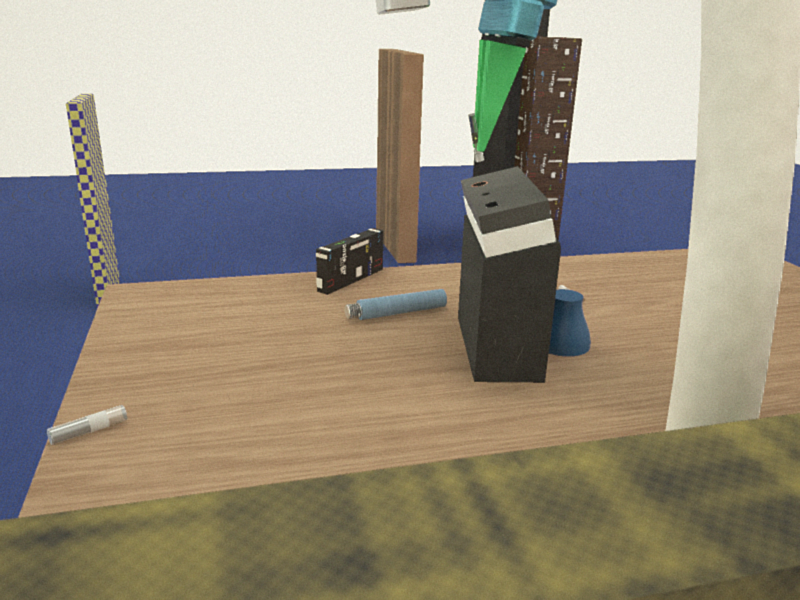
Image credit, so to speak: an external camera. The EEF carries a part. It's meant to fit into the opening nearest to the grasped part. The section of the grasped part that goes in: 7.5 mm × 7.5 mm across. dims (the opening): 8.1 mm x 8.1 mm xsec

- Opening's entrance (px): (485, 193)
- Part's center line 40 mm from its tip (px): (471, 115)
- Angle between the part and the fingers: 24°
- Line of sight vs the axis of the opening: 75°
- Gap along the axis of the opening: 29.0 mm
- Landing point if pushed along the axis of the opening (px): (485, 191)
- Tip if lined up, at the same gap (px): (479, 162)
